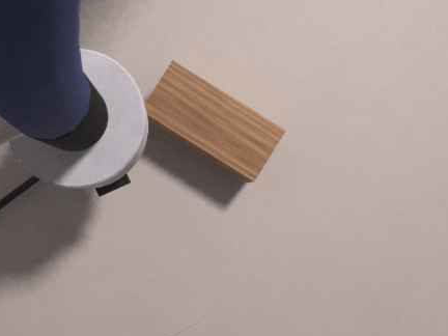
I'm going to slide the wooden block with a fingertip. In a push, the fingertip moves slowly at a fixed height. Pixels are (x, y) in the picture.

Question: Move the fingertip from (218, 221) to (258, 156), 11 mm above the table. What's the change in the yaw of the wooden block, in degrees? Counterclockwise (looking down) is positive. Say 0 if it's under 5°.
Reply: 31
